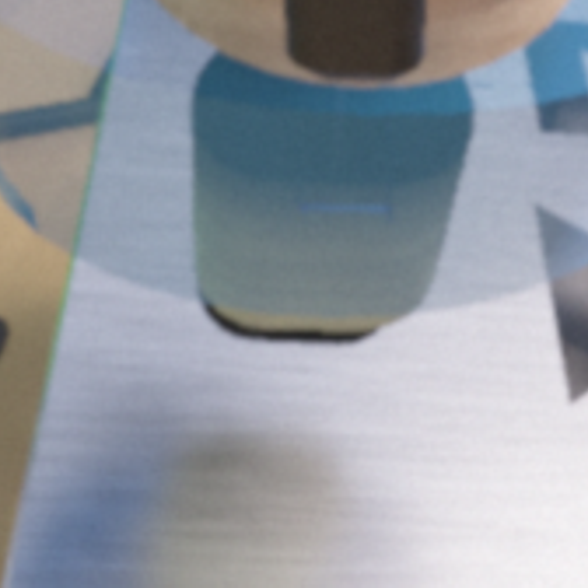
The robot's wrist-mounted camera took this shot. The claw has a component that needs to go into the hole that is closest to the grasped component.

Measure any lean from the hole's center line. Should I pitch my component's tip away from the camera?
No.
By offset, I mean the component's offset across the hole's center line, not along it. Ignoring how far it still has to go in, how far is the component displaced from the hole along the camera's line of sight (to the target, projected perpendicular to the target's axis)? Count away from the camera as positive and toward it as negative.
-11.4 mm
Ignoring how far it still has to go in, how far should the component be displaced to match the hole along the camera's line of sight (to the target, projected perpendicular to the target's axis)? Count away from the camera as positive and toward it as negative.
+11.4 mm
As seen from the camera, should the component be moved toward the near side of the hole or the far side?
far
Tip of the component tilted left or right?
Right
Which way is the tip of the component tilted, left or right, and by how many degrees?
Right, 3.2 degrees
